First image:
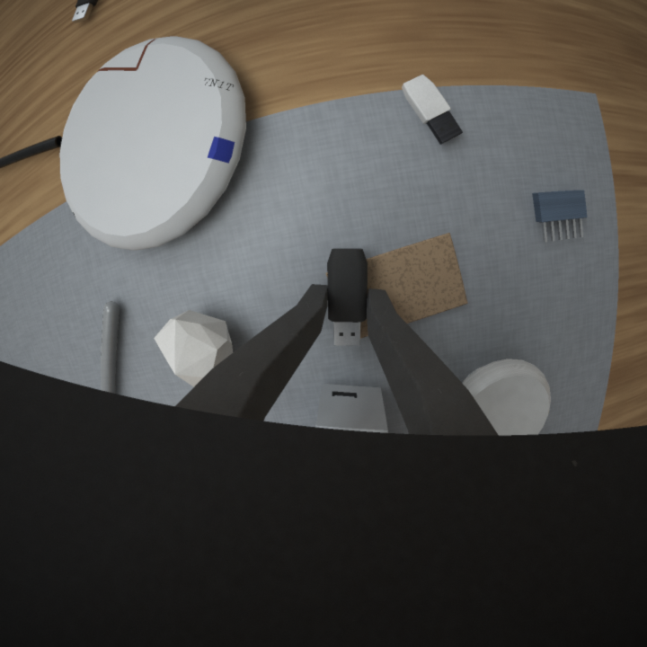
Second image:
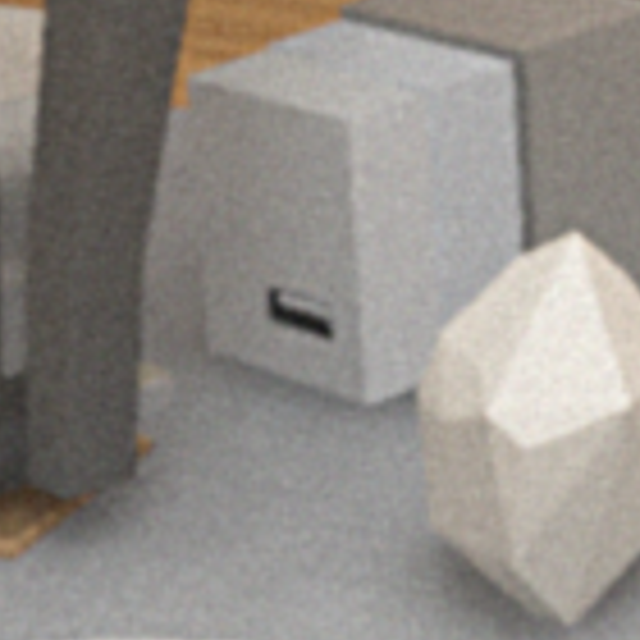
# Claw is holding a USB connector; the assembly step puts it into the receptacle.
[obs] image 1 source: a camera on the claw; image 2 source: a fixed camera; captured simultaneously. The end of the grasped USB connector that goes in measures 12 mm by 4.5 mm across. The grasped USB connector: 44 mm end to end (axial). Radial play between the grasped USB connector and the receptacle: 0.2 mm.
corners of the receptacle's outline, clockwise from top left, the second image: [266, 284], [330, 305], [333, 342], [268, 320]
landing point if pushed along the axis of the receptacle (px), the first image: [342, 394]
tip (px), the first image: [347, 344]
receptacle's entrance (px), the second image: [299, 313]
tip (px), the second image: [140, 377]
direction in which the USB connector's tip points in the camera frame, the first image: [0.02, 0.95, 0.32]
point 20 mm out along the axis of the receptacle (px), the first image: [347, 358]
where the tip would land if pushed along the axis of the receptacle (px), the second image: [304, 317]
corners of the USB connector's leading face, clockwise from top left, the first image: [334, 342], [360, 342], [360, 346], [333, 345]
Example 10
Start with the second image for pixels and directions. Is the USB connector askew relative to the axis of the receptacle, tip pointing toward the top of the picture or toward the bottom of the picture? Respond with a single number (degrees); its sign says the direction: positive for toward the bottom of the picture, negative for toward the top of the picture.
-2
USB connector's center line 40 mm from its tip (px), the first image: [347, 257]
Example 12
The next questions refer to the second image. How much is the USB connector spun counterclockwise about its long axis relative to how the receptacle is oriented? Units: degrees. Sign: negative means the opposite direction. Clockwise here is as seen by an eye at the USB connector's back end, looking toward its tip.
-1
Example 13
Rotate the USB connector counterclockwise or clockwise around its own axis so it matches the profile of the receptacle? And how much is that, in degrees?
counterclockwise, 1°
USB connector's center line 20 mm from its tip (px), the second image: [21, 427]
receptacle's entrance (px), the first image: [344, 394]
